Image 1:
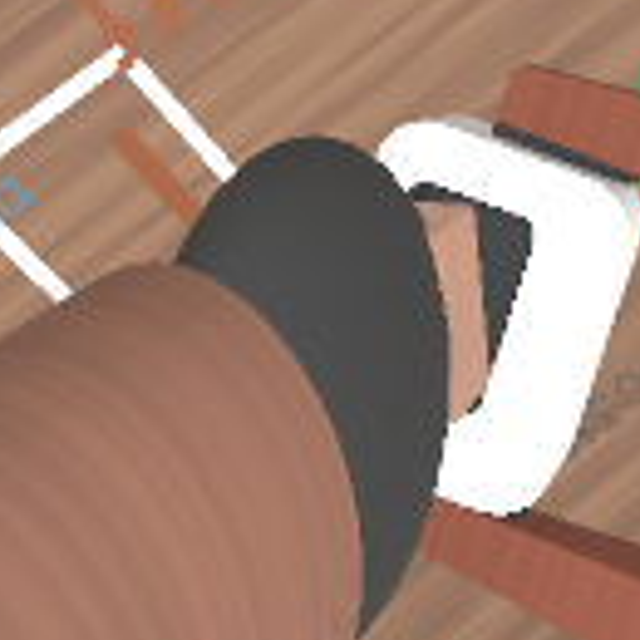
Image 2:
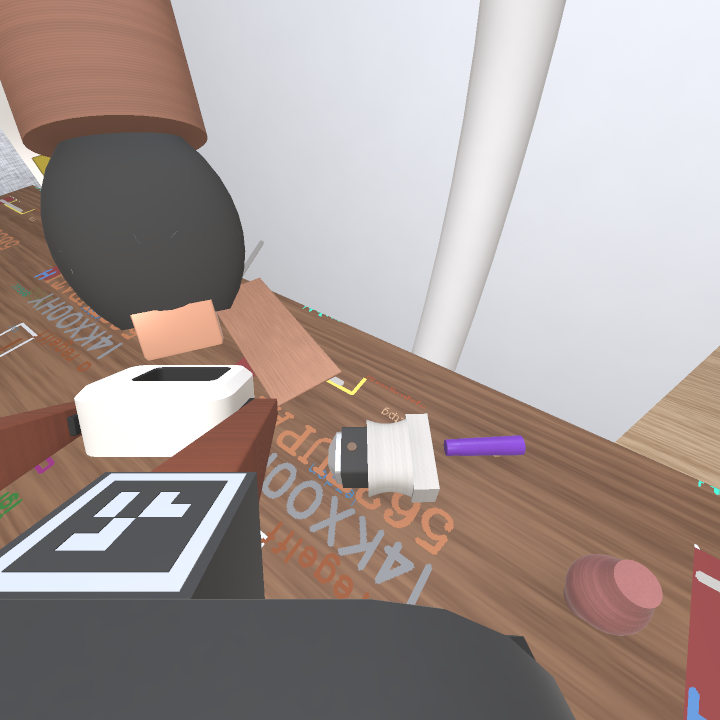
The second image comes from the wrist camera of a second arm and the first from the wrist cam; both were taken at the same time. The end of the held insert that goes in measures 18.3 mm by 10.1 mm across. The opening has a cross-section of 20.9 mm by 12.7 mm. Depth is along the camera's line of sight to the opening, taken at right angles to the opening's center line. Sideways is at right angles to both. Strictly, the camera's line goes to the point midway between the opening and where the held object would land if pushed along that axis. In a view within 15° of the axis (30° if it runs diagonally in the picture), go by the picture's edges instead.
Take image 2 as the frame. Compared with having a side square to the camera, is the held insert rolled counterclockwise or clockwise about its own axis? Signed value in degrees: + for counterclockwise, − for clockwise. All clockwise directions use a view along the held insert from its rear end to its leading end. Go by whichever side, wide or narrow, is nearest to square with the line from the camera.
-8
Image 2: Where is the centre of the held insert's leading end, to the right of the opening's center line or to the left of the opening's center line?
Right
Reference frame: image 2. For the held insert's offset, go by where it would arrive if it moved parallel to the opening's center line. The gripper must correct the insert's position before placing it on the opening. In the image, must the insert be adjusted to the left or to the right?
To the left
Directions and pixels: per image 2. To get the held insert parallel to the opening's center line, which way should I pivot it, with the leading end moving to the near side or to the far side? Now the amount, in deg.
Far side, 7 degrees
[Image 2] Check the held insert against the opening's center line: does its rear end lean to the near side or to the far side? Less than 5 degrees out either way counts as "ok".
Far side
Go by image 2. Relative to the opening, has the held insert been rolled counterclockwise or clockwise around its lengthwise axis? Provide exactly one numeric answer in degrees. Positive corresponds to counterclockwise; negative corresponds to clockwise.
20
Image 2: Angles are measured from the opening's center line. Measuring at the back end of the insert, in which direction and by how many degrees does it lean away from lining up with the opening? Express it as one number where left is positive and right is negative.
+9°
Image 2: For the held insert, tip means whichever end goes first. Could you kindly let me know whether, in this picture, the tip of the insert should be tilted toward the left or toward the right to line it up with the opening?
The tip should be tilted toward the left.
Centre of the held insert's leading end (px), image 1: x=433, y=292
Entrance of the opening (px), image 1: x=444, y=300
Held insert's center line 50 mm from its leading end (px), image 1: x=196, y=520
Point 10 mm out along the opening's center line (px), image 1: x=419, y=316
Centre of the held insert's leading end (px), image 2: x=188, y=350
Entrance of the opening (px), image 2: x=184, y=373
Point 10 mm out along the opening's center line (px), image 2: x=179, y=336
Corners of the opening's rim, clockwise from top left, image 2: x=130, y=380, x=158, y=367, x=231, y=367, x=214, y=380
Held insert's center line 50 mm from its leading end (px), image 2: x=122, y=139
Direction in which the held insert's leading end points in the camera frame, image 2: [0.20, 0.96, 0.22]
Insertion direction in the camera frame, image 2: [0.00, 0.97, 0.25]
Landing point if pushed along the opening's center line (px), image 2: x=191, y=373
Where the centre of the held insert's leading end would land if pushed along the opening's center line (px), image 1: x=449, y=283
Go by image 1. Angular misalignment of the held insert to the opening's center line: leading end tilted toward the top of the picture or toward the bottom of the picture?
Up
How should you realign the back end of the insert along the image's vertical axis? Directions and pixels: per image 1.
Tilt it up
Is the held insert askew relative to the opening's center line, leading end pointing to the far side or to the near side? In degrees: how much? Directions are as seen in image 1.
Near side, 10 degrees
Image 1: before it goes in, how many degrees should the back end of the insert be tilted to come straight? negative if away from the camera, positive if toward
+10°
